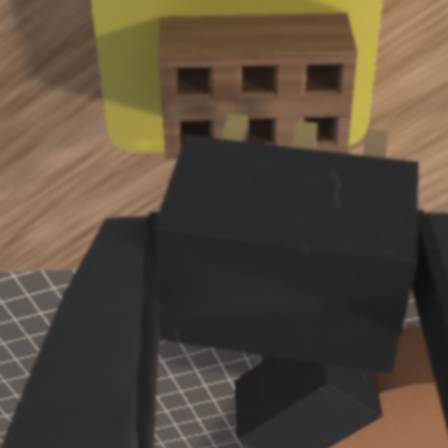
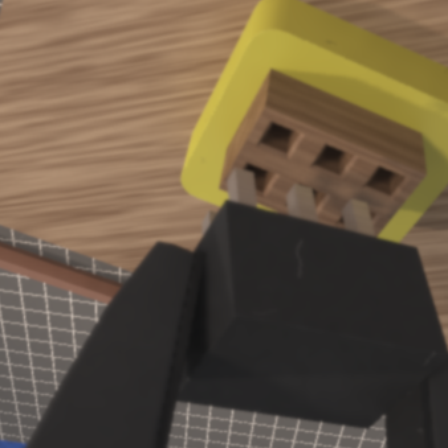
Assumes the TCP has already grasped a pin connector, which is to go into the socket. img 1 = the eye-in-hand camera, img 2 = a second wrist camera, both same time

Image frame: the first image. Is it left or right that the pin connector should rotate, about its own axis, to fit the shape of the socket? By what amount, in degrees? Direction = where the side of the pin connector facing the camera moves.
1.3° left
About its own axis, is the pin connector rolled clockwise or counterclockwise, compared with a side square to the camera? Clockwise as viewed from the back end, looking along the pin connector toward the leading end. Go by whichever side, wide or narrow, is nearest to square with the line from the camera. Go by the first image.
counterclockwise
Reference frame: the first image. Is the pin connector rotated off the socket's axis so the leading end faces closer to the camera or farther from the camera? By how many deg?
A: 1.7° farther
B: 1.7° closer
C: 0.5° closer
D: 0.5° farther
A
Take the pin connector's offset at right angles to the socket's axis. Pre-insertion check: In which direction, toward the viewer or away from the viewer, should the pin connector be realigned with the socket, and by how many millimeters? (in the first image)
Toward the viewer, 2 mm
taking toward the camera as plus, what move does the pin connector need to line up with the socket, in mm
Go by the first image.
+2 mm
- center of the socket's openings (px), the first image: (257, 108)
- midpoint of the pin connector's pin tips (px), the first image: (304, 157)
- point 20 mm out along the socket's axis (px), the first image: (263, 176)
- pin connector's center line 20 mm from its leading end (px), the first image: (290, 234)
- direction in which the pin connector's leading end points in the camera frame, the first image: [0.16, -0.63, 0.76]
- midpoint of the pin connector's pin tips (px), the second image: (284, 212)
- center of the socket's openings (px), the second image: (320, 182)
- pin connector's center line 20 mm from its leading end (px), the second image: (297, 299)
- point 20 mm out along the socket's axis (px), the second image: (317, 251)
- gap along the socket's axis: 14 mm
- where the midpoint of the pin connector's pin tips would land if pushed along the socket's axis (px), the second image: (289, 165)
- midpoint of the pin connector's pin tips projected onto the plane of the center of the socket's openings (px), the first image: (297, 111)
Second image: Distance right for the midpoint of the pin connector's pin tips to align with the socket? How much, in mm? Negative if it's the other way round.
7
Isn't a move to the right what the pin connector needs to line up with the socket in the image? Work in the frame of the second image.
Yes
